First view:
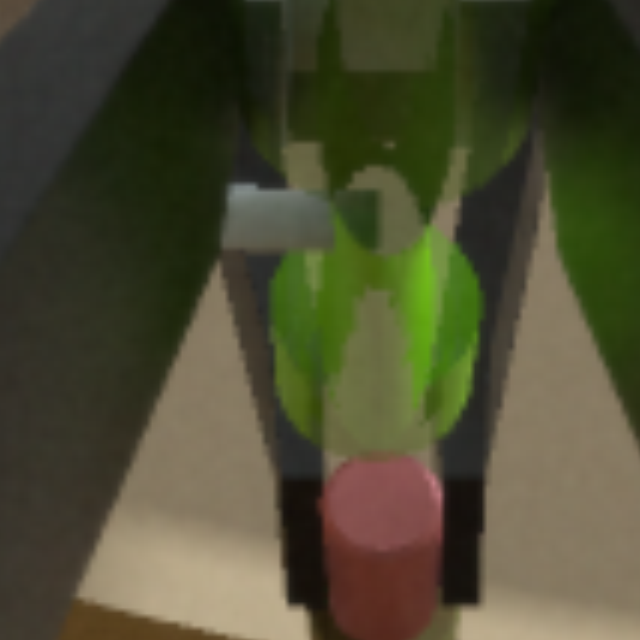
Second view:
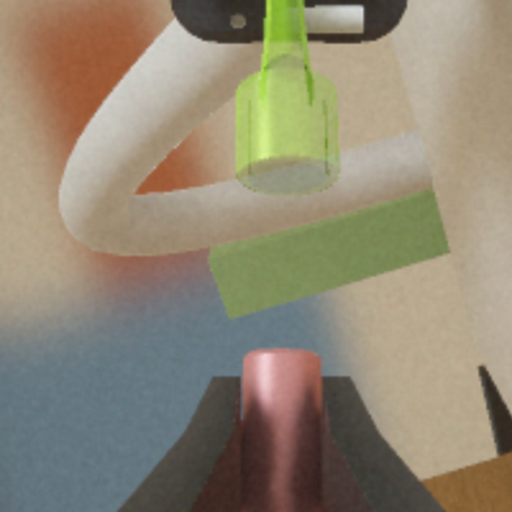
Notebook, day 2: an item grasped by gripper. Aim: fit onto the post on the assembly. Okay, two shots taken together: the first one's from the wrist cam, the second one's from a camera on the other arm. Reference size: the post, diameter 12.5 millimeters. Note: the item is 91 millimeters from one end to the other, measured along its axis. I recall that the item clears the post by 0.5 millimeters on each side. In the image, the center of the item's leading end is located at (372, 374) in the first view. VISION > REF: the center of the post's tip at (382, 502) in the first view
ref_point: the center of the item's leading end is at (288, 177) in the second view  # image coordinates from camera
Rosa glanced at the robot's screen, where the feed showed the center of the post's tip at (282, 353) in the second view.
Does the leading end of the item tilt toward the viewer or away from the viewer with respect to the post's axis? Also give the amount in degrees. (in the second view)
toward, 2.1°
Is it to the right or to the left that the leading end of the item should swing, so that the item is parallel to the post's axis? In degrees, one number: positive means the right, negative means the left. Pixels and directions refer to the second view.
-1.3
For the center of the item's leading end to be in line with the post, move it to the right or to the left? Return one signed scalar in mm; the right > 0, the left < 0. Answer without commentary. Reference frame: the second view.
-0.7
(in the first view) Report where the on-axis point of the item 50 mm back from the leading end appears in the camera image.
(385, 100)
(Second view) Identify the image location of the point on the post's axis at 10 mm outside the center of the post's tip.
(283, 292)
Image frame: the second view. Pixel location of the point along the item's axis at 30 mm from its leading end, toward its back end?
(285, 26)
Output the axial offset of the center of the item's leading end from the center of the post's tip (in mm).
29.2 mm
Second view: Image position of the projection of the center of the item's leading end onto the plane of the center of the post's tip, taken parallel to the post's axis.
(287, 352)
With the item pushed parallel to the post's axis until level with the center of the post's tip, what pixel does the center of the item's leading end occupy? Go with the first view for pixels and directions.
(375, 488)
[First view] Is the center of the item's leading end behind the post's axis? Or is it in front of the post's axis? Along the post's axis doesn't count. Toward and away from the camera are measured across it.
behind
